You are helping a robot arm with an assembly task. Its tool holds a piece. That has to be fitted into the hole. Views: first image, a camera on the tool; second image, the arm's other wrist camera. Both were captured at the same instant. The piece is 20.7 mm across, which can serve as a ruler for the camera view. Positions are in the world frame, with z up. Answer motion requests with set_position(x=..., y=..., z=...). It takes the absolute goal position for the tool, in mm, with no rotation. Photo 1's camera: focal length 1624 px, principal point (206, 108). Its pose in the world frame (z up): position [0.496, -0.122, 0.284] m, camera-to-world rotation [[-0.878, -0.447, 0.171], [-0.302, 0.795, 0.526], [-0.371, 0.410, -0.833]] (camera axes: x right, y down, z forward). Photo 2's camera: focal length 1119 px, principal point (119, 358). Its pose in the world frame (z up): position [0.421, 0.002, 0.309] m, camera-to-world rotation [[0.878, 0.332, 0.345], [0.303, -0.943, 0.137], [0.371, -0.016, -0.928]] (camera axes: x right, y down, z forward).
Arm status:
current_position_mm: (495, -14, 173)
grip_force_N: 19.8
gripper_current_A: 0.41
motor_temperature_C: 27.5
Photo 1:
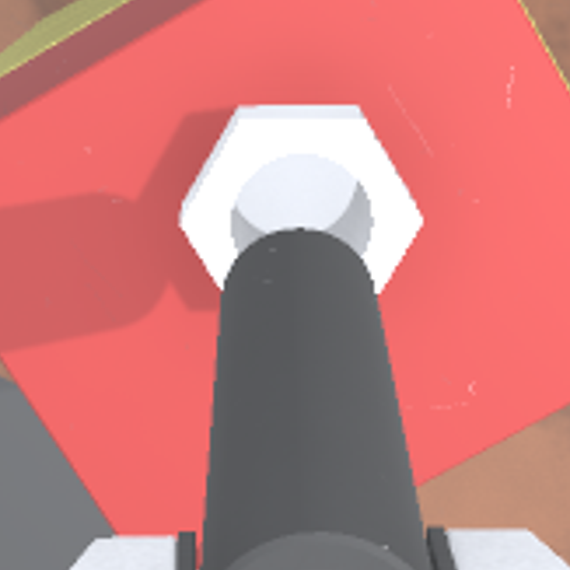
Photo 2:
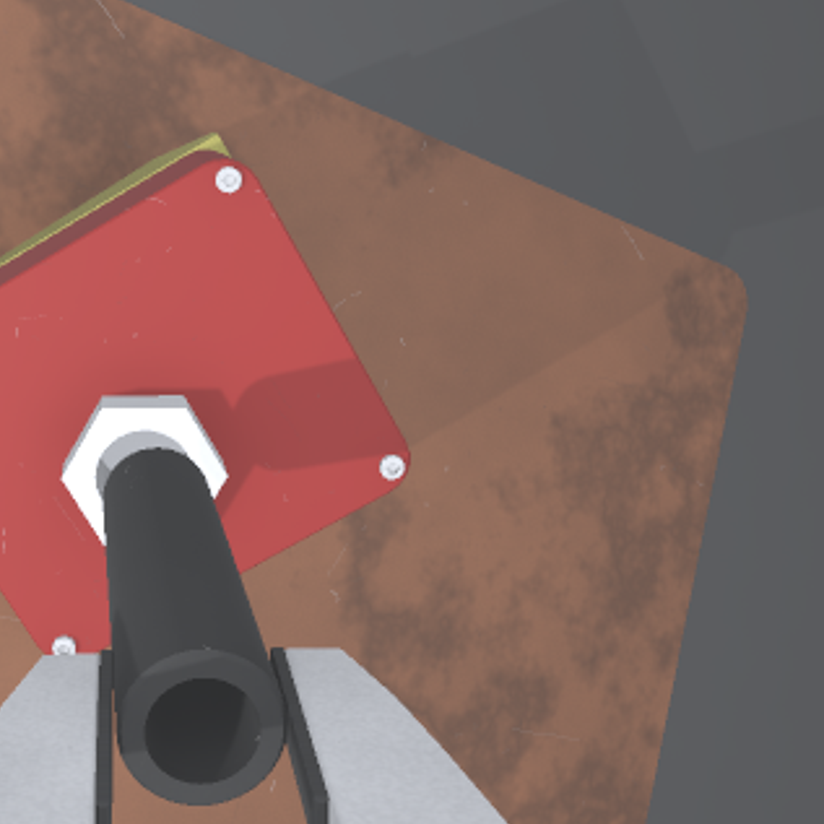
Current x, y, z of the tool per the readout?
(495, -14, 173)
